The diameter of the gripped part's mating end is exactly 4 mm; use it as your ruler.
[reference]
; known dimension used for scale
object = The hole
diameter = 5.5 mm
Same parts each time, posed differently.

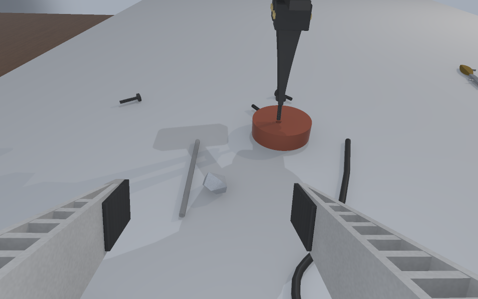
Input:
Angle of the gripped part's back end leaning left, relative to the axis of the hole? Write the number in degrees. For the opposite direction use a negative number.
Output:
0
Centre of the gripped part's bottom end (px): (278, 119)
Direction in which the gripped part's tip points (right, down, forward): [-0.01, 0.80, 0.60]

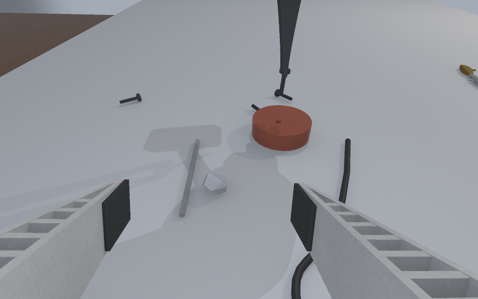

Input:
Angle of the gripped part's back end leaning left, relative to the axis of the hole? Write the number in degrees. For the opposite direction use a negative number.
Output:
-3
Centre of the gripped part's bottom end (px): (281, 93)
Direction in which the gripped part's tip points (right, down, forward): [-0.05, 0.77, 0.64]

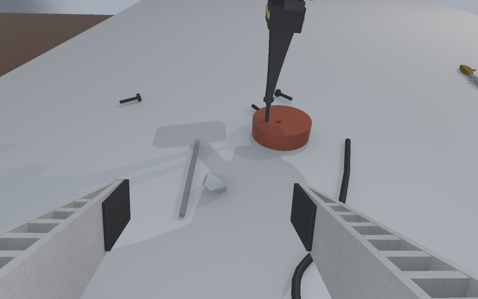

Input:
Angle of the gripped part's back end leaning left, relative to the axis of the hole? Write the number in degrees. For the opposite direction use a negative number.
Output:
0
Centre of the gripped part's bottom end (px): (266, 120)
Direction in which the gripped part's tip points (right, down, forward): [-0.02, 0.83, 0.55]
